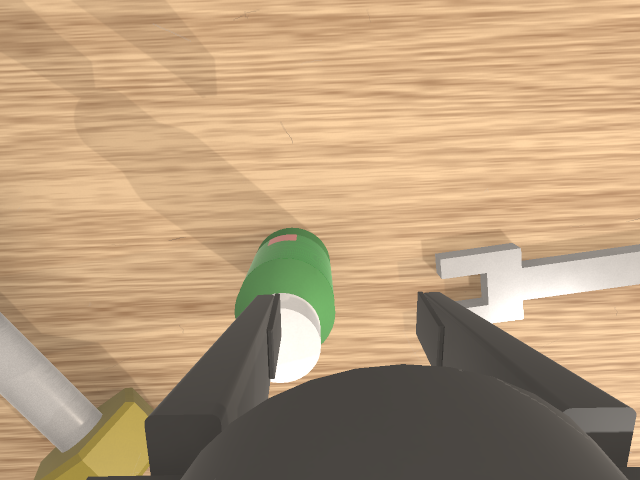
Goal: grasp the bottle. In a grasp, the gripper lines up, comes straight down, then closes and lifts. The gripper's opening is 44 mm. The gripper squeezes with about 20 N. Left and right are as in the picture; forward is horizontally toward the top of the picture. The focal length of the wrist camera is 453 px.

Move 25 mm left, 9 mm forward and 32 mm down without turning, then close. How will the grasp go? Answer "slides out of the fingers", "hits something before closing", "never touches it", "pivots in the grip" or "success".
slides out of the fingers

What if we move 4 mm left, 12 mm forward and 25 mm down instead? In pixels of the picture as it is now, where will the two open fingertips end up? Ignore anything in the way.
(273, 257) and (391, 256)

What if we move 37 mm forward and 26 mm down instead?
(283, 189) and (406, 188)

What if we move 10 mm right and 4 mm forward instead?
(310, 303) and (446, 301)

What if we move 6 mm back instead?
(281, 331) and (415, 329)

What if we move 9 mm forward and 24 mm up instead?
(273, 320) and (437, 318)

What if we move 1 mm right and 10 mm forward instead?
(282, 284) and (420, 282)

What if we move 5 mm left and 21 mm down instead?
(272, 291) and (392, 289)

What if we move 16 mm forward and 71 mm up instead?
(248, 401) and (516, 397)
